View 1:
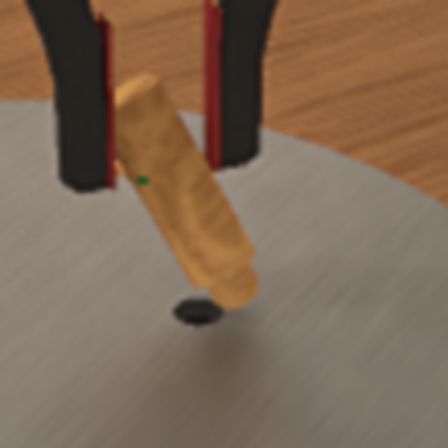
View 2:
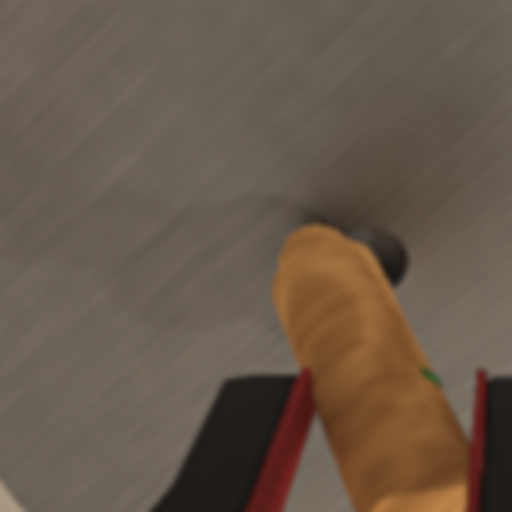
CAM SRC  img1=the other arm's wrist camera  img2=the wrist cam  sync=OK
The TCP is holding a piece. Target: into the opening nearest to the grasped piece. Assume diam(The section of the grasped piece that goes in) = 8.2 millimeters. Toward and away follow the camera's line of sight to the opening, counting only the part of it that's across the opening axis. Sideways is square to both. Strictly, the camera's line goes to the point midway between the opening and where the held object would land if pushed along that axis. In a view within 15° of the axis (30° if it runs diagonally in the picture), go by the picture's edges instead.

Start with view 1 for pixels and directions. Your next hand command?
Tilt the piece's rear end 28° right and 7° closer to the camera, pivoting on its tip. Shift the piece 7 mm left. Then slide it straight in.
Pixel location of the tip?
[240, 297]
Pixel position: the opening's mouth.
[198, 311]
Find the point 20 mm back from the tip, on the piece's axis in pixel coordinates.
[183, 197]
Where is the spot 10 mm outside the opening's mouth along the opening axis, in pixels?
[198, 260]
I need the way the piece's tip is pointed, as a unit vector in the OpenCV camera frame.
[0.44, 0.69, 0.57]
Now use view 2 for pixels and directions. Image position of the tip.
[311, 249]
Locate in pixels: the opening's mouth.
[372, 260]
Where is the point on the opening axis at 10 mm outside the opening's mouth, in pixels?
[360, 298]
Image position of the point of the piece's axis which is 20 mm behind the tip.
[363, 367]
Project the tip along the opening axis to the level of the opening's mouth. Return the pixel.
[316, 238]
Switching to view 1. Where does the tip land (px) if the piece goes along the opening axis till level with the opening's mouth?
[240, 313]
